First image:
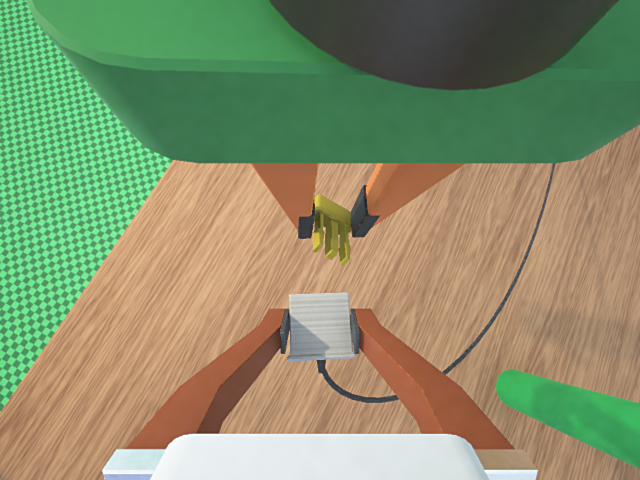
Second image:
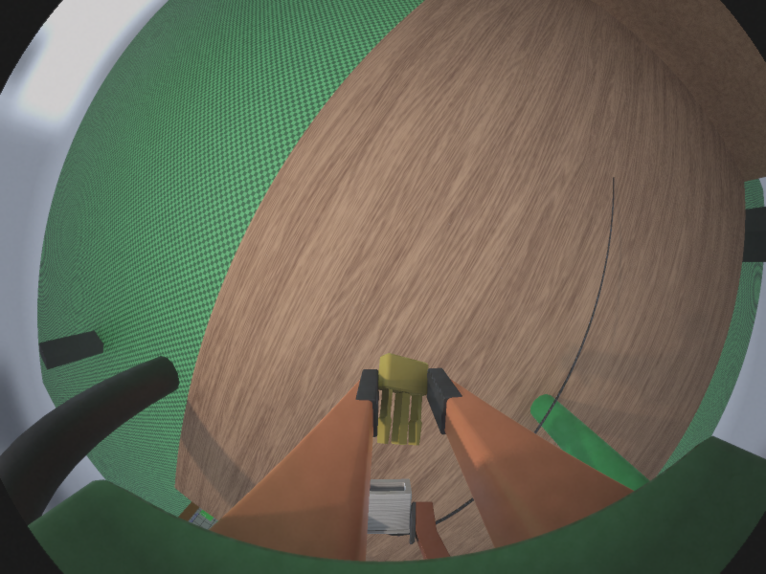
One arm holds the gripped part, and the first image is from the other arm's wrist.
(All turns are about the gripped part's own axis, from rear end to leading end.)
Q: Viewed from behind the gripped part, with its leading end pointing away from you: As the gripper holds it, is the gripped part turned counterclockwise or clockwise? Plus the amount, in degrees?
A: Counterclockwise, 32 degrees
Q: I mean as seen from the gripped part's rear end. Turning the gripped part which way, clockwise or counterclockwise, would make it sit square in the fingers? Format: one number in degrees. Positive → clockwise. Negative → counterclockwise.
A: 32
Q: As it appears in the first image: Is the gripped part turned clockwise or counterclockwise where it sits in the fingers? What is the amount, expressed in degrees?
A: Clockwise, 32 degrees
